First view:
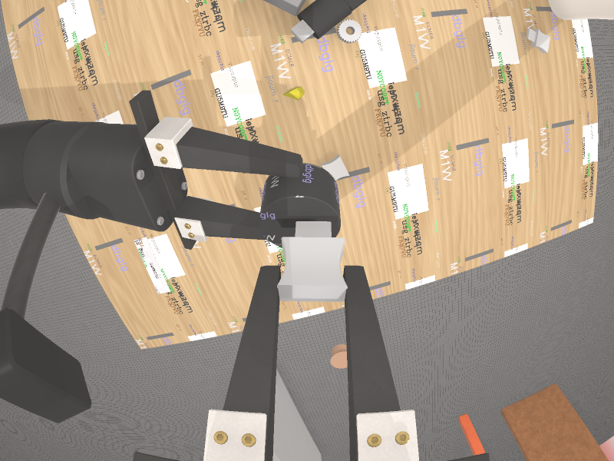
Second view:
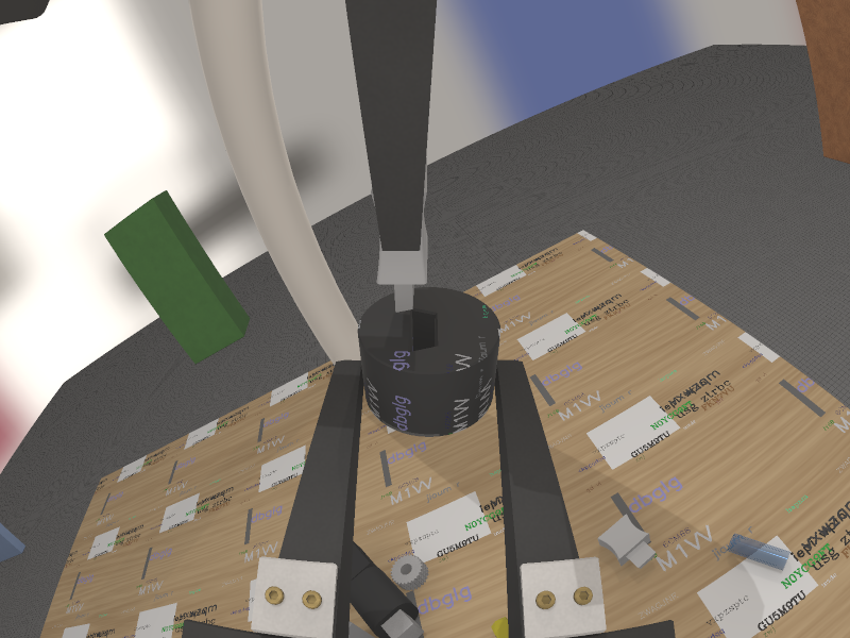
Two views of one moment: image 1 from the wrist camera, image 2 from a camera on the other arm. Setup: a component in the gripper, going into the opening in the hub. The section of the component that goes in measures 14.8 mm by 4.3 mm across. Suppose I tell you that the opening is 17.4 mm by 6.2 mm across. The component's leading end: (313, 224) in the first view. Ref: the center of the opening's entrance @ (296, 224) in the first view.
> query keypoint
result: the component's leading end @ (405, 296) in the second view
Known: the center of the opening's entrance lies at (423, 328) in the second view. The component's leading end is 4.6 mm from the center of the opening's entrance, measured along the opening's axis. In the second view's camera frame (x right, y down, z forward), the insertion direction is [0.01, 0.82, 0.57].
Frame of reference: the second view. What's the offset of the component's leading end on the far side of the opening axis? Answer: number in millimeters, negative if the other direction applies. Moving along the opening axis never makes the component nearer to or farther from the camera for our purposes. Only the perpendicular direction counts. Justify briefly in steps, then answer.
The second view: tip at (405, 296), opening at (423, 328)
The first view: tip at (313, 224), opening at (296, 224)
Let g be the gap along the axis, d the offset away from the second view's camera, and s the offset to the right in the second view
s ≈ -4.5 mm
In the second view it looks 8.4 mm out along the axis: 0.8 g + 0.6 d + 0.01 s = 8.4
In the first view it looks 7.5 mm across the axis (right is positive): 0.99 d + 0.1 s = 7.5
Solving: g = 4.5 mm, d = 8.0 mm
Answer: 8.0

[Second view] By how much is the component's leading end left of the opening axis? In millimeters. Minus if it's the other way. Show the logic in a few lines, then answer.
Tip at (405, 296), opening at (423, 328)
Gap along the axis ≈ 4.6 mm
Pushed straight in, it lands at (405, 310)
Its miss has a component of 17.1 px left
Scale that way ≈ 3.81 px/mm
Offset = 17.1 / 3.81 = 4.5 mm
Answer: 4.5

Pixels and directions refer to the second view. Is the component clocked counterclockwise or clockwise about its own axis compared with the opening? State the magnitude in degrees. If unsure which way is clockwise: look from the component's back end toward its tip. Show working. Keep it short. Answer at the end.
Across its tip, its midline runs from (397, 296) to (413, 296)
Matched to the opening, that would run from (397, 296) to (413, 296)
So it's rolled about 0°
Answer: 0 degrees

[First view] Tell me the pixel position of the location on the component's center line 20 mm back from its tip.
(312, 262)

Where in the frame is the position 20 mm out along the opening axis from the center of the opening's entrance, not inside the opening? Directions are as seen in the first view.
(294, 260)

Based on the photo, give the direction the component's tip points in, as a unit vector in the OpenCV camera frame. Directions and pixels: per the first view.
[0.03, -0.74, 0.67]

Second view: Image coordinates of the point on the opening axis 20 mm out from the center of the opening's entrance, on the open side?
(422, 259)

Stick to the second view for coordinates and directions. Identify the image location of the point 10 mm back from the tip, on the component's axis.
(404, 263)

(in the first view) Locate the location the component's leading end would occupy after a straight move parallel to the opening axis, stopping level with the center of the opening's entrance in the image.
(313, 216)

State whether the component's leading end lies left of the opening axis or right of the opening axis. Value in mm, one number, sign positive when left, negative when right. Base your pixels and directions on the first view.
-7.7

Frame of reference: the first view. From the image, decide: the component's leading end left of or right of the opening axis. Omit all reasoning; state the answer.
right

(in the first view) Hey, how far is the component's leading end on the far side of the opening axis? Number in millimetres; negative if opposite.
-5.0

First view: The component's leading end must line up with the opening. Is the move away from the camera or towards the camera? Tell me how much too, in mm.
5.0 mm away
